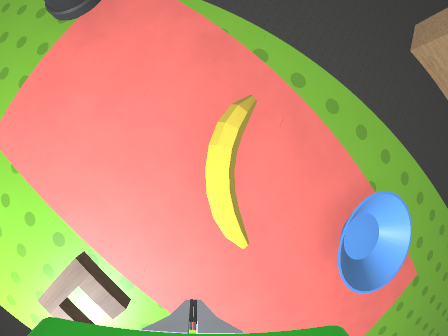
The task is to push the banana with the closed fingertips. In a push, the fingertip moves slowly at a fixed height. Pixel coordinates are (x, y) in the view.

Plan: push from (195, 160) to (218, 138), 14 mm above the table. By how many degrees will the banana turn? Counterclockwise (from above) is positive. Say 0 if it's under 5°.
-10
